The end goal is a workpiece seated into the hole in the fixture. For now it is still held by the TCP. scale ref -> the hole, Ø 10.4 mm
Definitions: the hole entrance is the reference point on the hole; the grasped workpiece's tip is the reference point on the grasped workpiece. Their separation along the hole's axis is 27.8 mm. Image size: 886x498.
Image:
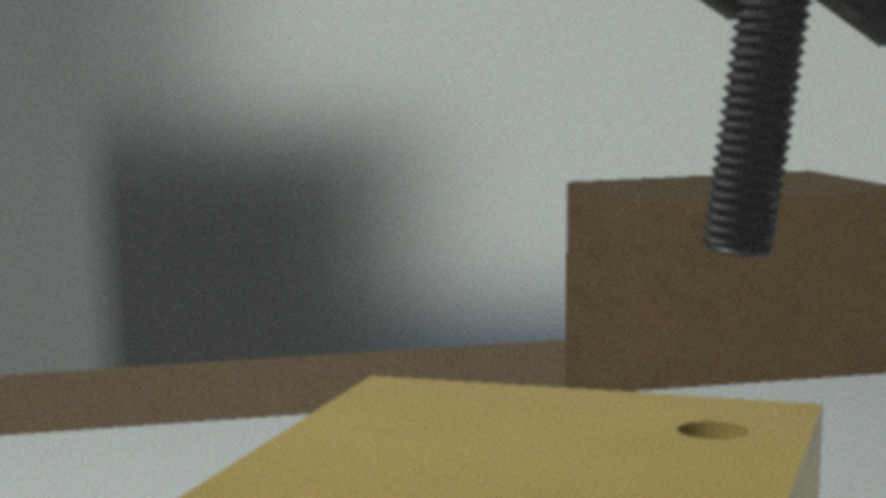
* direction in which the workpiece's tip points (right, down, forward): [-0.05, 0.94, 0.35]
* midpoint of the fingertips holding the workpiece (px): [776, 7]
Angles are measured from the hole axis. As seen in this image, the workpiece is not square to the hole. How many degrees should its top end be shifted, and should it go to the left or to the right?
6 degrees, to the left
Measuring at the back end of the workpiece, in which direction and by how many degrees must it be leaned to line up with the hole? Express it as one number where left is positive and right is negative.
+6°
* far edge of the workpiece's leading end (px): [737, 239]
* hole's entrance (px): [712, 430]
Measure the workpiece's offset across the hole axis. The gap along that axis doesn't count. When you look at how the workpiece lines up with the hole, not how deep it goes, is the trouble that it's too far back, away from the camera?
No
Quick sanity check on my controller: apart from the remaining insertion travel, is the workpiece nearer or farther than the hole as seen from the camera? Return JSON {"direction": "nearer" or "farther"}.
{"direction": "nearer"}
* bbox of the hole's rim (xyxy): [676, 421, 749, 439]
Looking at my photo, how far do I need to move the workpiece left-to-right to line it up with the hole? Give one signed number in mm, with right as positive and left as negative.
-3 mm
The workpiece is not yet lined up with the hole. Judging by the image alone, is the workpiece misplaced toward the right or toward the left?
Toward the right
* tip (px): [736, 247]
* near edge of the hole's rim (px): [712, 439]
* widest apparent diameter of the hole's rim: 73 px
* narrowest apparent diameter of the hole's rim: 18 px
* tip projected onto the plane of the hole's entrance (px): [730, 444]
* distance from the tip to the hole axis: 8 mm
